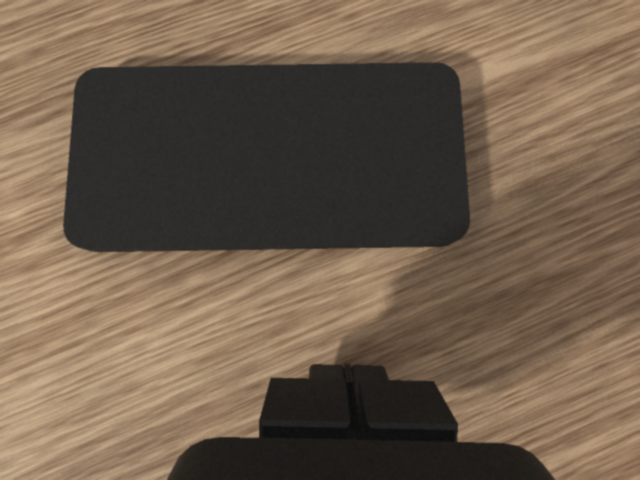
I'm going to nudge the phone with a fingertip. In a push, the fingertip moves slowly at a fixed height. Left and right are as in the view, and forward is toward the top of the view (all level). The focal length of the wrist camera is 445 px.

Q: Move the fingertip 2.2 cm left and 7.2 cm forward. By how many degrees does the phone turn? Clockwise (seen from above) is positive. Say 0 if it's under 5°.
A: 0

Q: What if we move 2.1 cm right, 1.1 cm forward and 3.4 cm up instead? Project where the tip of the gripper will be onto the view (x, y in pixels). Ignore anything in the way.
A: (427, 374)
